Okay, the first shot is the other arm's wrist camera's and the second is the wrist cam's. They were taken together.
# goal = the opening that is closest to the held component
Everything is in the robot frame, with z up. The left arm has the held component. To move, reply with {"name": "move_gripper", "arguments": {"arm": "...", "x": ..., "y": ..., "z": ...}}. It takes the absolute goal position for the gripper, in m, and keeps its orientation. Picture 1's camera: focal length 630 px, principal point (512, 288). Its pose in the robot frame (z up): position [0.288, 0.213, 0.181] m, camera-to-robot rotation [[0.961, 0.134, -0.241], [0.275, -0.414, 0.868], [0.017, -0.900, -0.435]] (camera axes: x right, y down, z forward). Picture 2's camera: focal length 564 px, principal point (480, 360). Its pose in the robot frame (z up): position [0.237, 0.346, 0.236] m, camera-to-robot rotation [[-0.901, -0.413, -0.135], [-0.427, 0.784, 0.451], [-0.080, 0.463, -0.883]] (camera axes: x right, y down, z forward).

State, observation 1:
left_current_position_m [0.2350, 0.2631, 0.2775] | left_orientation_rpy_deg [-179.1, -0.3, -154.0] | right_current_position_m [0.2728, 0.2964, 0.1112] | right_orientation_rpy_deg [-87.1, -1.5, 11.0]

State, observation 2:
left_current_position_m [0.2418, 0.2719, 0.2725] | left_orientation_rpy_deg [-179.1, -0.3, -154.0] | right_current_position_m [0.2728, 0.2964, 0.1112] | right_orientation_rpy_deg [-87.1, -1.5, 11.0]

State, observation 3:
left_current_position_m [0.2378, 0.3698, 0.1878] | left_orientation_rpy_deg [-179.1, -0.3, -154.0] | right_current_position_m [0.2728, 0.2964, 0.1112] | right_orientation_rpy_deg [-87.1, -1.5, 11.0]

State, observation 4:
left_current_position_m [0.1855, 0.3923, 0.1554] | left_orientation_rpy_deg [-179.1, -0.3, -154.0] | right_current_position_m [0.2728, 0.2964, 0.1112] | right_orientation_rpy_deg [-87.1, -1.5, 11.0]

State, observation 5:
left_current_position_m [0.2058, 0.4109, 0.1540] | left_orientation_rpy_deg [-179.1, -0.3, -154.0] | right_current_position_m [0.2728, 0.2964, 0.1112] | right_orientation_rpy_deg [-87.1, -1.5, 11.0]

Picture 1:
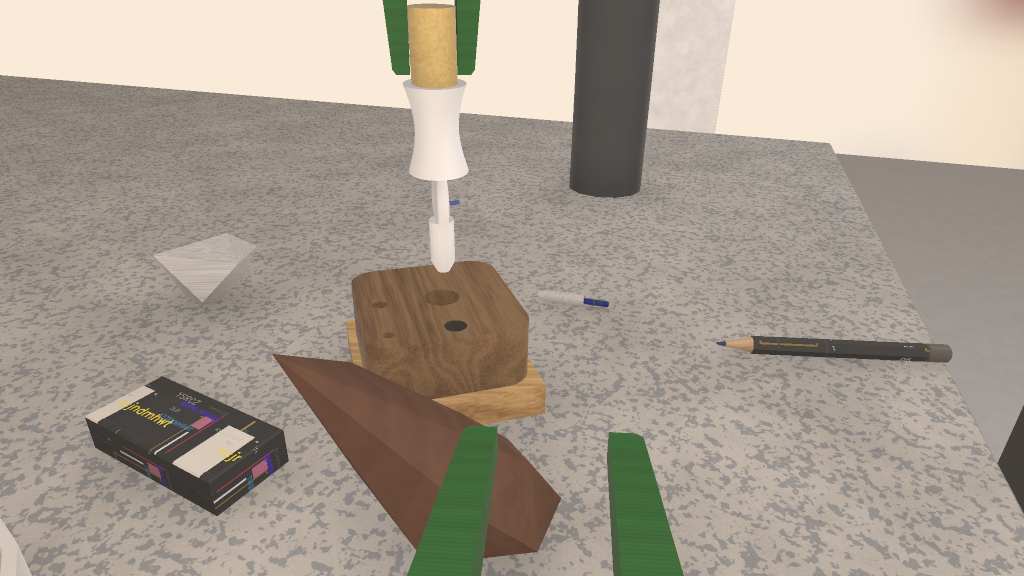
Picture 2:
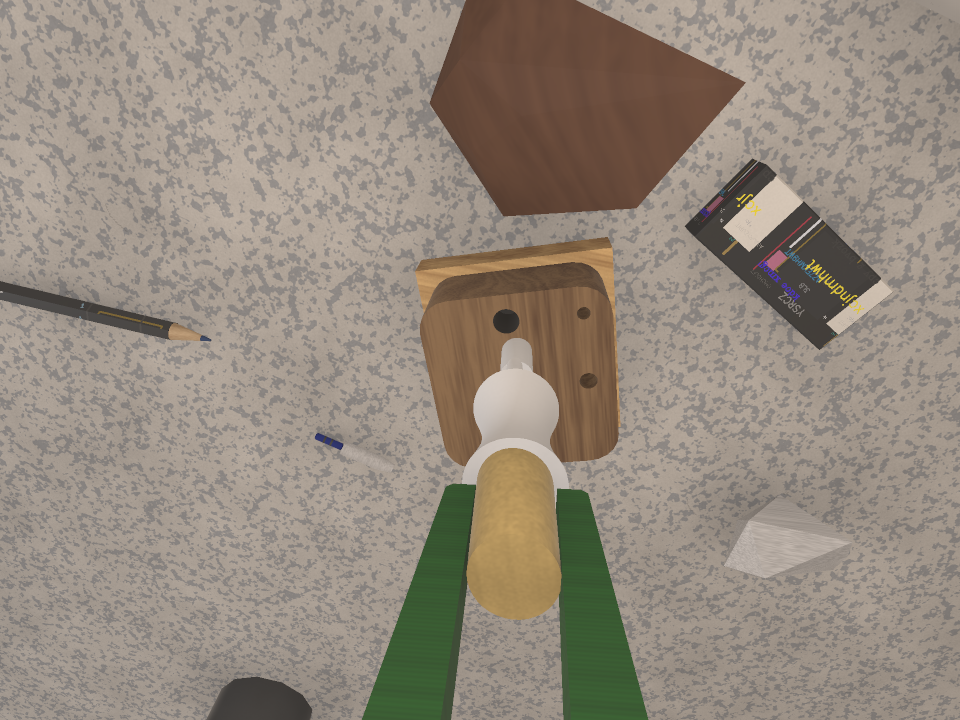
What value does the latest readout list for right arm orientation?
[-87.1, -1.5, 11.0]
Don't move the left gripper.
{"name": "move_gripper", "arguments": {"arm": "left", "x": 0.2058, "y": 0.4109, "z": 0.1540}}
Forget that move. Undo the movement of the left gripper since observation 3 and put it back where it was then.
{"name": "move_gripper", "arguments": {"arm": "left", "x": 0.2378, "y": 0.3698, "z": 0.1878}}
